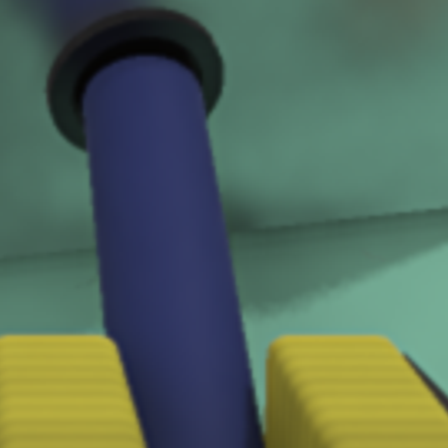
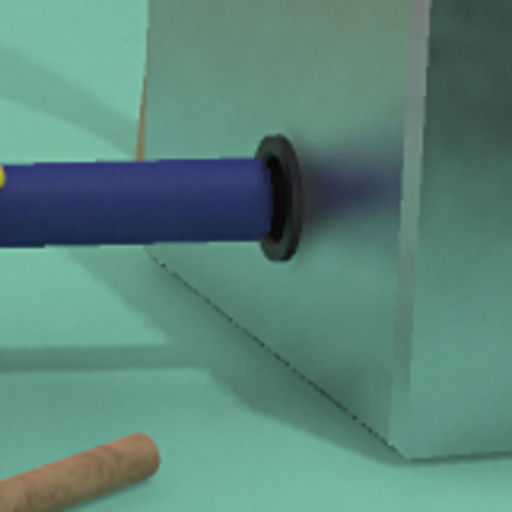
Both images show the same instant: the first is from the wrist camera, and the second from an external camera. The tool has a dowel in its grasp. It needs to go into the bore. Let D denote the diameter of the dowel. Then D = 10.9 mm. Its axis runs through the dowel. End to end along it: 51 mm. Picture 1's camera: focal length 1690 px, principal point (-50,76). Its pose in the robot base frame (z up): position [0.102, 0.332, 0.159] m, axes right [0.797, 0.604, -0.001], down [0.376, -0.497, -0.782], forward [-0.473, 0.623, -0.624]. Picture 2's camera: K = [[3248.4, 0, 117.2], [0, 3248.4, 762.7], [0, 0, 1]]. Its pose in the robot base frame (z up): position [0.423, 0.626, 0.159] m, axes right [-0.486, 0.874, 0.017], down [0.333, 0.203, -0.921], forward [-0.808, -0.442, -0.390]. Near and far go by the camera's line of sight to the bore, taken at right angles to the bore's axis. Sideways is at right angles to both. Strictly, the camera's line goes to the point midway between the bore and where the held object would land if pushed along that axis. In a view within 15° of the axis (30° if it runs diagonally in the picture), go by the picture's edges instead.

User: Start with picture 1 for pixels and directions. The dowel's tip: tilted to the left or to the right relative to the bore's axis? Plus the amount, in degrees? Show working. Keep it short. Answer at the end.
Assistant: Tip at (141,95)
30 mm back along its center line: (175,341)
If it were straight, that would be at (235,335)
The difference has a component of 58.5 px to the left
At about 12.85 px/mm, that's 58.5 / 12.85 = 4.6 mm
Its rear end leans asin(4.6 / 30) = 9° that way, so its tip points to the right
So: Right, 9 degrees

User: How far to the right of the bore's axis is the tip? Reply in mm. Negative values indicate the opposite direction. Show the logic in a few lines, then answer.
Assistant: Tip at (141,95), bore at (137,90)
Gap along the axis ≈ 0.8 mm
Pushed straight in, it lands at (139,89)
Its miss has a component of 2.0 px to the right
Scale that way ≈ 10.9 px/mm
Offset = 2.0 / 10.9 = 0.2 mm
So: 0.2

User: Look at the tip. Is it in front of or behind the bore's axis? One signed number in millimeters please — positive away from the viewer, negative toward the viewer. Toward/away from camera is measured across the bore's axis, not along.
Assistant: 0.0
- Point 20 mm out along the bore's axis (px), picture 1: (195,240)
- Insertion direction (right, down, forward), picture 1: [-0.16, -0.62, 0.77]
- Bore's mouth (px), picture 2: (271,198)
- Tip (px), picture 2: (266,199)
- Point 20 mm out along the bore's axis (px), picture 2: (126,206)
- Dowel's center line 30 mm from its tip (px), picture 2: (39,205)
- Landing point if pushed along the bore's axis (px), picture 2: (272,198)

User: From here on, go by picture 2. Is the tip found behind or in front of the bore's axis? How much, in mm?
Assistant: In front, 0.2 mm

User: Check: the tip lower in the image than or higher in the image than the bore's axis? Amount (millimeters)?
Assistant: 0.0 mm
